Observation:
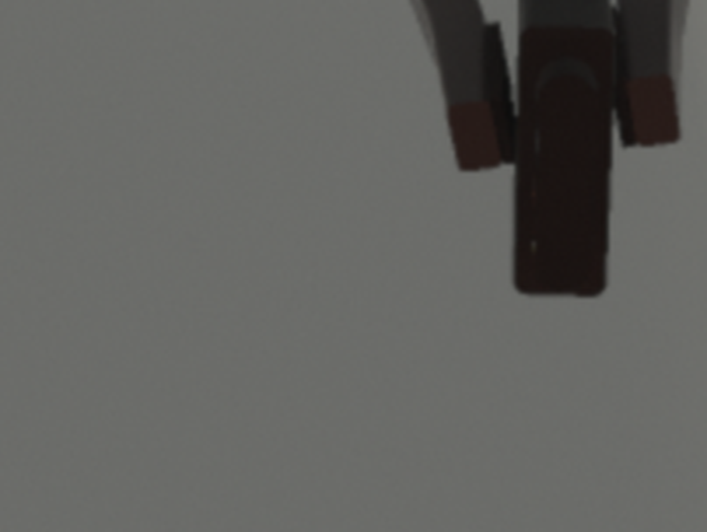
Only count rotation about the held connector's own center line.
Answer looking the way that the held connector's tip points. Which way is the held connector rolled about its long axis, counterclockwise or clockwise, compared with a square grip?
Counterclockwise
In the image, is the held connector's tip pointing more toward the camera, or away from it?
Toward
